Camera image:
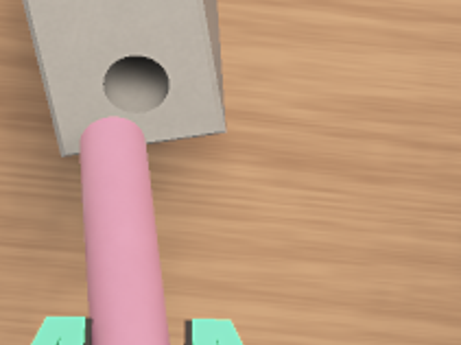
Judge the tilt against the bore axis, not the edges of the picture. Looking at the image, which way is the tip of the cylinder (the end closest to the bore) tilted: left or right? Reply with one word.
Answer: left
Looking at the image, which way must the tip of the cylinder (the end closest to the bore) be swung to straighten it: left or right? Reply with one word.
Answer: right
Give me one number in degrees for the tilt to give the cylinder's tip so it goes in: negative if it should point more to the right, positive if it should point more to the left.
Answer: -5°
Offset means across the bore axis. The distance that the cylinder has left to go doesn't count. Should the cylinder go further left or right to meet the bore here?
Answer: right
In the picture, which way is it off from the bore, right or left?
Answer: left
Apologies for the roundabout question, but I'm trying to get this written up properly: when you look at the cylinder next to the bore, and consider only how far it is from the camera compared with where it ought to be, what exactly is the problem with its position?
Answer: It's too far from the camera
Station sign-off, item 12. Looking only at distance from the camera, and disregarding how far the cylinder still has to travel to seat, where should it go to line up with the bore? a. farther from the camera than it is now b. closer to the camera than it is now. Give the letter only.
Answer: b
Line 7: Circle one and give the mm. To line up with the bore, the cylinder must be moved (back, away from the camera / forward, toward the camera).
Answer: Forward, toward the camera, 2.0 mm
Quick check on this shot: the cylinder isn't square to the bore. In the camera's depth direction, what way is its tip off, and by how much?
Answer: Toward the camera, 2°
